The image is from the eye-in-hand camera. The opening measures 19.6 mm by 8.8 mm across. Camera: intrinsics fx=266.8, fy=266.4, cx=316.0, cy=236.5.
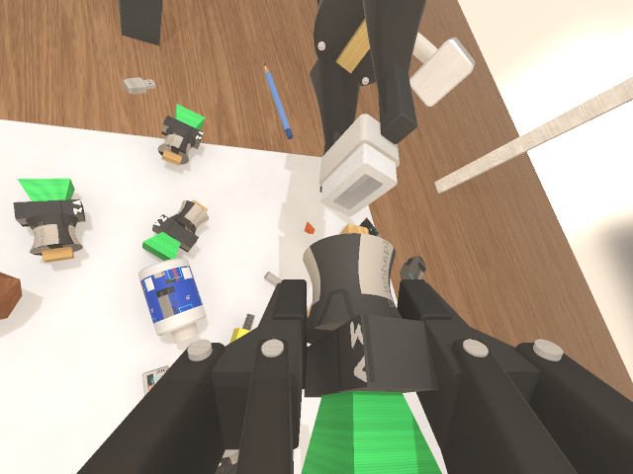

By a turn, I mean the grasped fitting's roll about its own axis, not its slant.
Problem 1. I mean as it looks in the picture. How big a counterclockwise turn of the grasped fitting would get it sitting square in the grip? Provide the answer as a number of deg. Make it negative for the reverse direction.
+20
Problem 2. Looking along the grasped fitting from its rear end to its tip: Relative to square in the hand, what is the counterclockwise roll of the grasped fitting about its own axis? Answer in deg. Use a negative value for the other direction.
-20
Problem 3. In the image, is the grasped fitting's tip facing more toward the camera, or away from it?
Away
